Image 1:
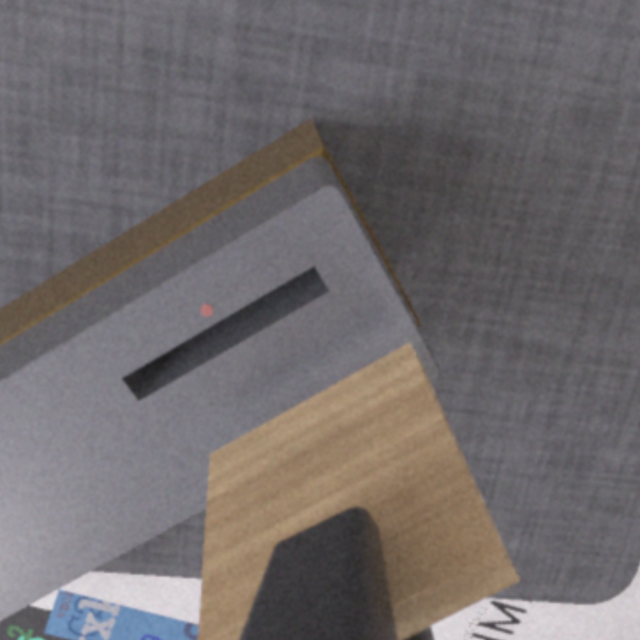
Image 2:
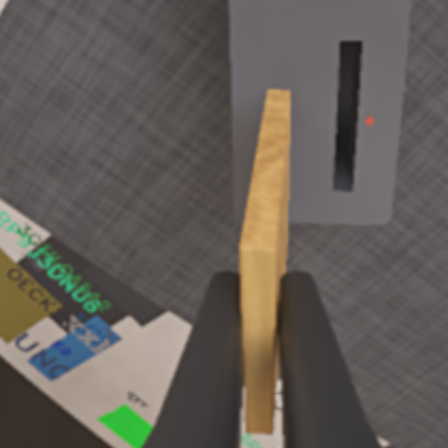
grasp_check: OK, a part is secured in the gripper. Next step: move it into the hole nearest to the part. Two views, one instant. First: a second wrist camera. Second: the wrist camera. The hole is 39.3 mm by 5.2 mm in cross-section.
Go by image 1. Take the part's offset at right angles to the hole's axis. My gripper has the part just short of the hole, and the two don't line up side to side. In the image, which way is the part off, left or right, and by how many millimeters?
Right, 14.7 mm
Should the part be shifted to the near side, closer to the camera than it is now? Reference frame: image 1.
Yes
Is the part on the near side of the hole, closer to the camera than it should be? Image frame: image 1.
No
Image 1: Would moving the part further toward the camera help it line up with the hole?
Yes
